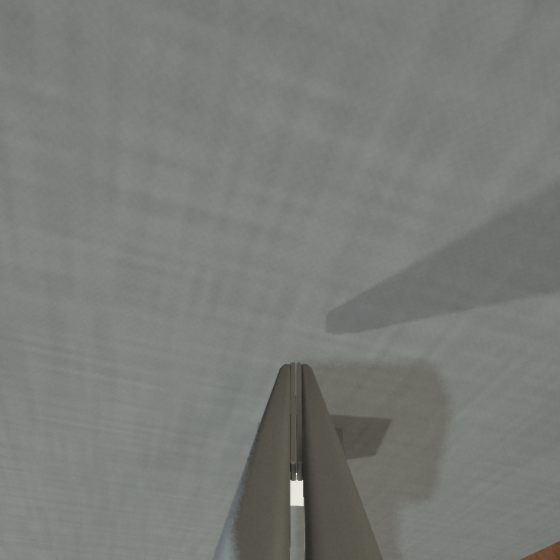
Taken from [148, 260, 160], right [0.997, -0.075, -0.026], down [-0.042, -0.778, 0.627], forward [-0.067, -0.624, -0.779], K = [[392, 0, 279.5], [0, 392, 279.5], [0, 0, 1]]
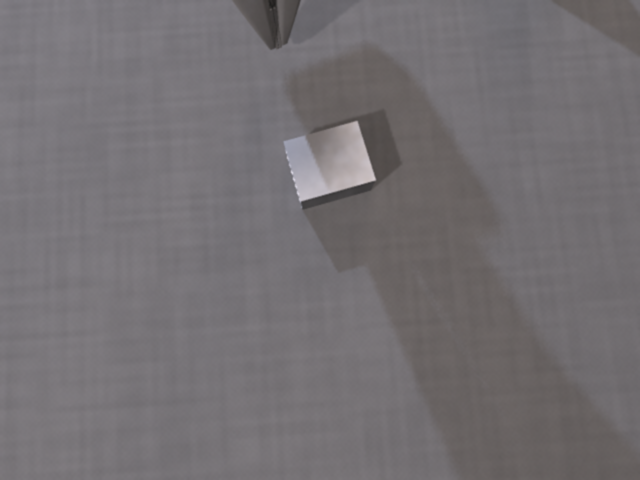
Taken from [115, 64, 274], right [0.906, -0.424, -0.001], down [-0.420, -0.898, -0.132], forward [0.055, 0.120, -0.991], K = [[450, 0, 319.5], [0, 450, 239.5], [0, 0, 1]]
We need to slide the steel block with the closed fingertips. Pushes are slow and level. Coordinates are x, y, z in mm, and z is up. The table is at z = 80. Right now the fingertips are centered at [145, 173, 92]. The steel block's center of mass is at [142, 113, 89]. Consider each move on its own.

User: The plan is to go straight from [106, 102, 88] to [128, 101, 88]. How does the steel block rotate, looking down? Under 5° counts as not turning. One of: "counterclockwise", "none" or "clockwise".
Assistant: counterclockwise

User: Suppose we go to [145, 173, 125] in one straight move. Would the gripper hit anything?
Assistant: No

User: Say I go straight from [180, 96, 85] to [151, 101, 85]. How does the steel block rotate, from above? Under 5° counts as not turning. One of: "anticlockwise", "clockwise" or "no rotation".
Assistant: clockwise

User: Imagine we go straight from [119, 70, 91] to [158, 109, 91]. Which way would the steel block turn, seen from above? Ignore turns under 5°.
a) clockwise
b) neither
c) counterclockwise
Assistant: c

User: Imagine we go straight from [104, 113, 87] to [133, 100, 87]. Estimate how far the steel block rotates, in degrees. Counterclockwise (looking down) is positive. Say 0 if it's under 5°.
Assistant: 32

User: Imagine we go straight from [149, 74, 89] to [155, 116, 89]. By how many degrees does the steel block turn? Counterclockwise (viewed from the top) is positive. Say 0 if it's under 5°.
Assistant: 48
